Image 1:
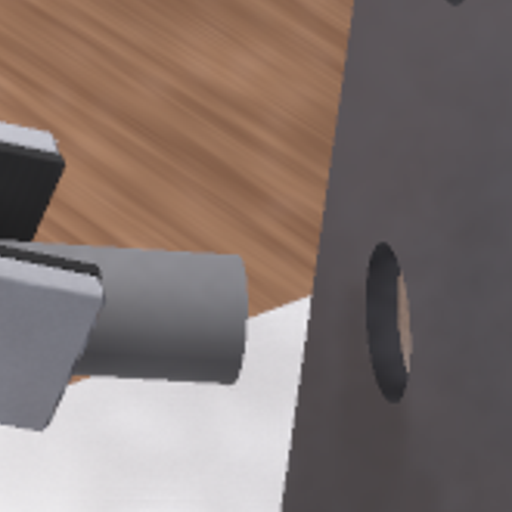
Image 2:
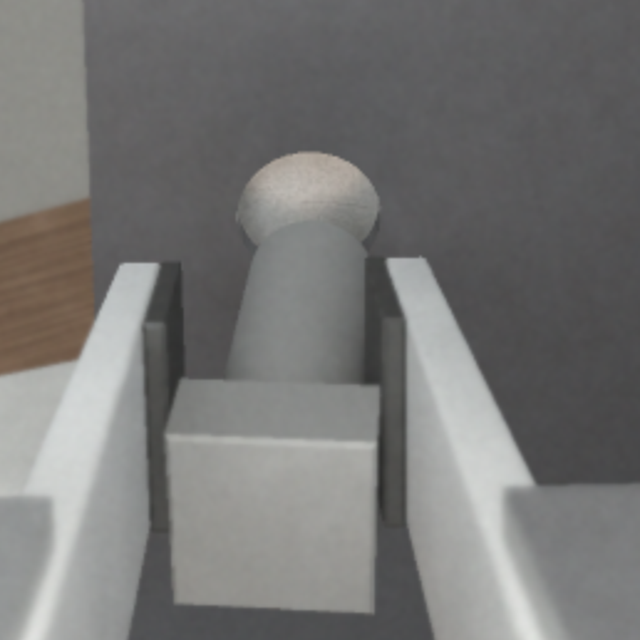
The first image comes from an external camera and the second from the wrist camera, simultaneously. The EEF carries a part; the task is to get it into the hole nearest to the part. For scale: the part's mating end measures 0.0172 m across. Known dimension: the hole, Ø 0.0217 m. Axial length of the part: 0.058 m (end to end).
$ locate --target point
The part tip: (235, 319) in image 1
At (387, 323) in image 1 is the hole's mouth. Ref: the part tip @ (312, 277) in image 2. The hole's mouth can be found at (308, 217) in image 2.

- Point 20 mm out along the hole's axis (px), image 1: (241, 330)
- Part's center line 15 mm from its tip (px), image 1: (123, 312)
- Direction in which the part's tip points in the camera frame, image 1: [1.00, 0.07, 0.06]
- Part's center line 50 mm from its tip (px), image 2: (278, 484)
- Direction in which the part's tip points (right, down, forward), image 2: [0.10, -0.44, 0.89]
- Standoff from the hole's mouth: 21 mm
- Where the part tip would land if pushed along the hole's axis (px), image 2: (308, 207)
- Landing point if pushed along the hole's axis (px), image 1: (388, 312)
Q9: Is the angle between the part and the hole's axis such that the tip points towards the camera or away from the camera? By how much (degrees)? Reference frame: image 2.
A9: Away, 4°
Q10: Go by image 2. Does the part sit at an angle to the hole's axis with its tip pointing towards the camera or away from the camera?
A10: Away
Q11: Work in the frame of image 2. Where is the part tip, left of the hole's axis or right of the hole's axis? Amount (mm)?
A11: 0 mm
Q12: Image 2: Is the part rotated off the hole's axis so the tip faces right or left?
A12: Right
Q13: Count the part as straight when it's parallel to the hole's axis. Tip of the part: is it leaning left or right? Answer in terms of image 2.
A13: Right.
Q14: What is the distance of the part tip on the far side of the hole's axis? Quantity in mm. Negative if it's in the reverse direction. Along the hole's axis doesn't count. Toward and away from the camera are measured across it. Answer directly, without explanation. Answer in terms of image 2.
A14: -2
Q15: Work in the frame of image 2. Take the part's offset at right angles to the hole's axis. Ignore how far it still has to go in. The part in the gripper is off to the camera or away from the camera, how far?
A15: To the camera, 2 mm.
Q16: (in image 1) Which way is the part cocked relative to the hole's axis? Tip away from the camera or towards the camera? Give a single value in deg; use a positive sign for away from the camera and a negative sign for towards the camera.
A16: -2
